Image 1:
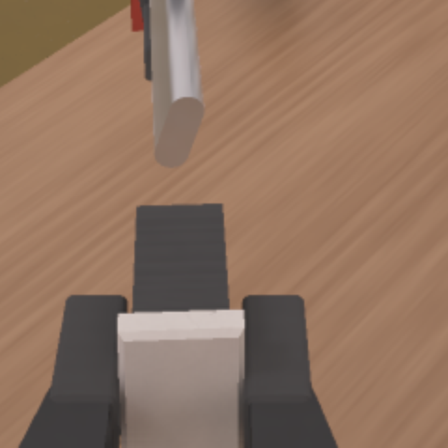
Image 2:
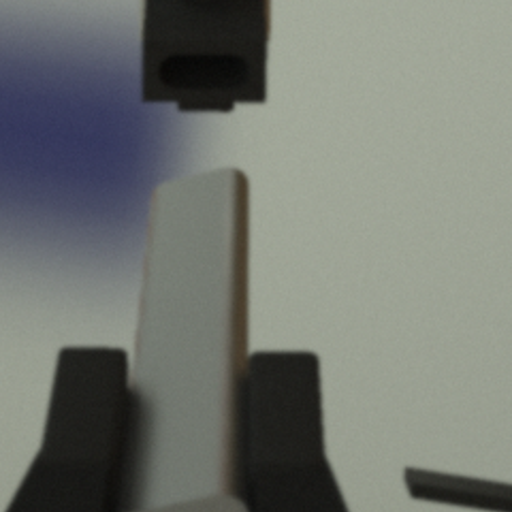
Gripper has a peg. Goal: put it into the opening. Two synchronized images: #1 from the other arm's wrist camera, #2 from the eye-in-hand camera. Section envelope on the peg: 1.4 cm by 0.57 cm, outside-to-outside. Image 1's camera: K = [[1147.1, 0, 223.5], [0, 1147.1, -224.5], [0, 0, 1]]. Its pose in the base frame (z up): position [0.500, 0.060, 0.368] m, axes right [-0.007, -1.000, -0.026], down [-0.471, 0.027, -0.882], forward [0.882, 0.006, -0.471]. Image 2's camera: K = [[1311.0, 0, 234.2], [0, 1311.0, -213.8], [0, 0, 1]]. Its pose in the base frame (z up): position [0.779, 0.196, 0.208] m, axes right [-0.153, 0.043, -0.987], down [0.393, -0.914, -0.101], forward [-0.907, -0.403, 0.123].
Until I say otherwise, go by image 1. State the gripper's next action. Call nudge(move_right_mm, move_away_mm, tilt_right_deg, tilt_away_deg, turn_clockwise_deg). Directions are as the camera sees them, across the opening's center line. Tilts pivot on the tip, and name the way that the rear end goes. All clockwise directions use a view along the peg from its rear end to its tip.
nudge(0.0, 0.4, 2, 2, 18)

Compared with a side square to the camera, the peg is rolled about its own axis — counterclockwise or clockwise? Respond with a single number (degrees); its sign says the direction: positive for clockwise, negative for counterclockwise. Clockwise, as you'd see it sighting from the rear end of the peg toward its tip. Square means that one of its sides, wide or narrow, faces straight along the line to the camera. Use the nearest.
-20

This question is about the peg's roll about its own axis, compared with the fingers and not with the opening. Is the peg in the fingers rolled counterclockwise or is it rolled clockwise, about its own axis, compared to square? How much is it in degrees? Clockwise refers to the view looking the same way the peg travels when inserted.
Counterclockwise, 18°

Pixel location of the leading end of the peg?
(179, 132)

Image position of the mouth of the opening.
(180, 265)

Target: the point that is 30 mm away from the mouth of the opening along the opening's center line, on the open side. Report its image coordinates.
(178, 131)

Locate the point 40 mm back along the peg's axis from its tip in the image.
(171, 2)

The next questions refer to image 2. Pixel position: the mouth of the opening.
(204, 72)

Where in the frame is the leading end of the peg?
(200, 191)

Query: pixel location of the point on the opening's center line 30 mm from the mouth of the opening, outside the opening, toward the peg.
(202, 194)

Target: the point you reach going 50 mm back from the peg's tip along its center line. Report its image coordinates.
(182, 493)

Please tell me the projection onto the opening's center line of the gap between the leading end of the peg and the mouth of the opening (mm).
29.3 mm

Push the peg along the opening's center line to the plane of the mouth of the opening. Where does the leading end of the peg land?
(202, 72)

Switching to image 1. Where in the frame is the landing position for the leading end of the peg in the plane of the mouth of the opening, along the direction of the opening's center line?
(180, 262)
